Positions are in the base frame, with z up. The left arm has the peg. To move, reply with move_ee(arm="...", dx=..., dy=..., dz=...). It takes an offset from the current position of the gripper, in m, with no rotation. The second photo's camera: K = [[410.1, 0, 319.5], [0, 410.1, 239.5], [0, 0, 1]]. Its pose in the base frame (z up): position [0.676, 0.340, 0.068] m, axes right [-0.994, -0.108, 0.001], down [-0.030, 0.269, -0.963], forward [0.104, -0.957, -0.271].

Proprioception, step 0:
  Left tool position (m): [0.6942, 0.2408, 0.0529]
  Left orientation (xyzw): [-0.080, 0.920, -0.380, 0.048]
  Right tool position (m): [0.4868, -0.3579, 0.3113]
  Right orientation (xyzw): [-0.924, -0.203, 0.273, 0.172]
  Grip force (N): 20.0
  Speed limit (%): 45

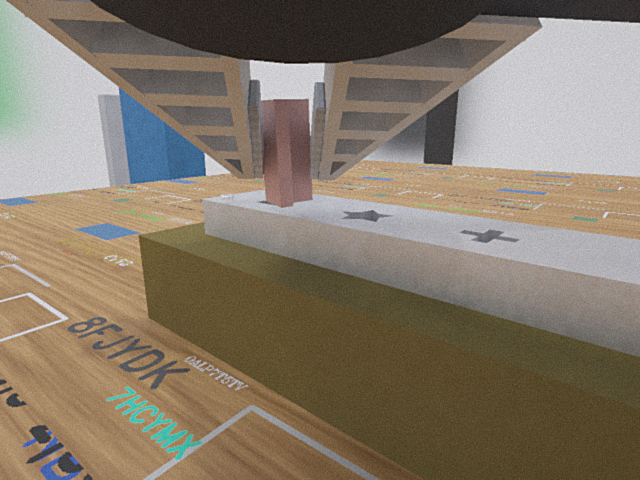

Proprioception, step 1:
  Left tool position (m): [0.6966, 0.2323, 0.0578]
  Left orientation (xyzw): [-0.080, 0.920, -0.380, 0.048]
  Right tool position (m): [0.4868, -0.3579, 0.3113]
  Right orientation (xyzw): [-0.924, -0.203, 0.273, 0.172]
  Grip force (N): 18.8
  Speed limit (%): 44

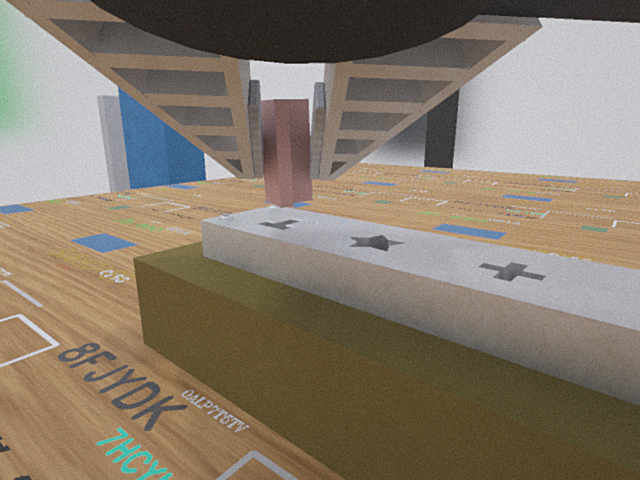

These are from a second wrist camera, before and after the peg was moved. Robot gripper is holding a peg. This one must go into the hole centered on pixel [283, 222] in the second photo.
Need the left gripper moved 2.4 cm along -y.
move_ee(arm="left", dx=0.0000, dy=-0.0240, dz=0.0000)
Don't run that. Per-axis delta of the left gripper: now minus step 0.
[0.0024, -0.0085, 0.0049]
